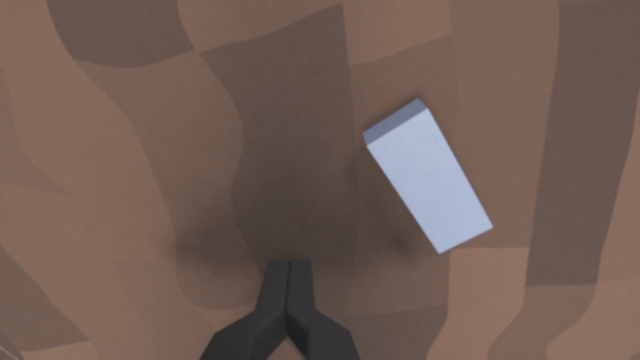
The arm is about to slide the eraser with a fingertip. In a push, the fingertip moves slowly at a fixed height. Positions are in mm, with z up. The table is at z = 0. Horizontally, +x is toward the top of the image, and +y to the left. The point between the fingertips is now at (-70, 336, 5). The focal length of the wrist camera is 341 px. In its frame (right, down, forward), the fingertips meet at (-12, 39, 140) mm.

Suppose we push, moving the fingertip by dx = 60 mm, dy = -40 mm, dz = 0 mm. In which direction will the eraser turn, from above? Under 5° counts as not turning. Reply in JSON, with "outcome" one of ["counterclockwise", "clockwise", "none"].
{"outcome": "clockwise"}
